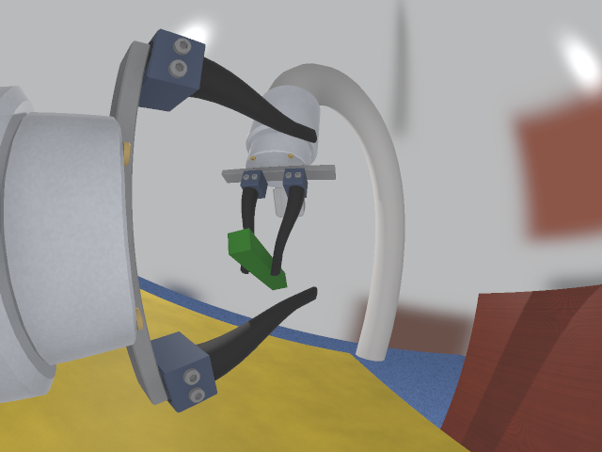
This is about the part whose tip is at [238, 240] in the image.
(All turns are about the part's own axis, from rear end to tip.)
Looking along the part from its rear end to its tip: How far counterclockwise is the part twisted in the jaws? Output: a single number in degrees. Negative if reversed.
-15
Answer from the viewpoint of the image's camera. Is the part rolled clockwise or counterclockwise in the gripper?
counterclockwise
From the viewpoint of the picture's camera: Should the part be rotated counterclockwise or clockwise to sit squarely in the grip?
clockwise
